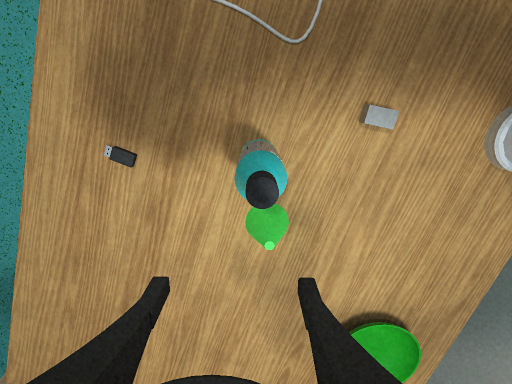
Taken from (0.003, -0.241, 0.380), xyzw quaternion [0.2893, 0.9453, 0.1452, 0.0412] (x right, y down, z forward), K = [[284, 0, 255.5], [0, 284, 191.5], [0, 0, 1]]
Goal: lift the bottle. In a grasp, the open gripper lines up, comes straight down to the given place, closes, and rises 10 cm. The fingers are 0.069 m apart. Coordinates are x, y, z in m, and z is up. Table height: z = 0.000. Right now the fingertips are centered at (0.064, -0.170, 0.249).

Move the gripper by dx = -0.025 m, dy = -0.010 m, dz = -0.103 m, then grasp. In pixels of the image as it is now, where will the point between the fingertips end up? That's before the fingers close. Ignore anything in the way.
(259, 189)

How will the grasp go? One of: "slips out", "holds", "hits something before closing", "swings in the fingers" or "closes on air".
holds

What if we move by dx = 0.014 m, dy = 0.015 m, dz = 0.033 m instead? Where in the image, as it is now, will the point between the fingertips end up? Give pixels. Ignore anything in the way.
(223, 367)

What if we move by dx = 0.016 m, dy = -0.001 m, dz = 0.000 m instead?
(209, 298)
